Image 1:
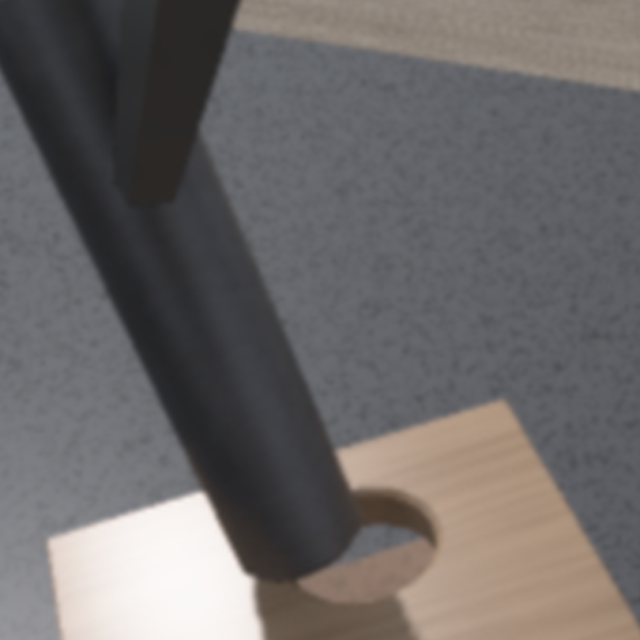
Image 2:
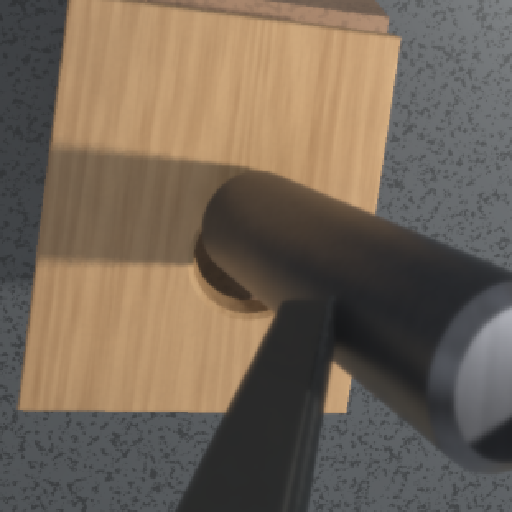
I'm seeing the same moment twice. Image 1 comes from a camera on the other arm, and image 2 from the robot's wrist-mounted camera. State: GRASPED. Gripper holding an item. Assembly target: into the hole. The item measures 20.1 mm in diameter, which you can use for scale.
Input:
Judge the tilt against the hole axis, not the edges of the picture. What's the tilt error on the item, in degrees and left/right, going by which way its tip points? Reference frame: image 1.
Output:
8° right
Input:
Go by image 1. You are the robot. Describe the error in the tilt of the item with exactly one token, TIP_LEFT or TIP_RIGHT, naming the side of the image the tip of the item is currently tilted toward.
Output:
TIP_RIGHT
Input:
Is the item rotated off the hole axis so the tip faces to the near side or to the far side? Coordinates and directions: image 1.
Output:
Near side
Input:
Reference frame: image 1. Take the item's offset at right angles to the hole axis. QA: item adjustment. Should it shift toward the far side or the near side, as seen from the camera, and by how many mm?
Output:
Far side, 2.4 mm
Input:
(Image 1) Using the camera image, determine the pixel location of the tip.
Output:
(305, 550)
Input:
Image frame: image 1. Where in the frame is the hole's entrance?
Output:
(361, 542)
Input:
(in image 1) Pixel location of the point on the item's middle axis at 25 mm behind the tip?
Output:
(241, 408)
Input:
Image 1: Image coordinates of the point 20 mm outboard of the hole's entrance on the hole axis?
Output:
(338, 446)
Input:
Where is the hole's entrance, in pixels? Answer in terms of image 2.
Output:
(253, 258)
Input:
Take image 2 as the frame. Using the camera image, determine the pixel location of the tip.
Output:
(251, 221)
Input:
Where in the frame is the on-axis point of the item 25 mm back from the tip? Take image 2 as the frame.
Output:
(298, 249)
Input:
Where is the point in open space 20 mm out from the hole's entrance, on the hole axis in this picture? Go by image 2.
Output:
(256, 298)
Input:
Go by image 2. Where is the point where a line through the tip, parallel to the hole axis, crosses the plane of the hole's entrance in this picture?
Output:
(250, 215)
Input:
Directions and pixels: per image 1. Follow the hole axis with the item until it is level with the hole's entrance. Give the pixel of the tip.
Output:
(310, 567)
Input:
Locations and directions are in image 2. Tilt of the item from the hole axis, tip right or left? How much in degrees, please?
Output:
17° left
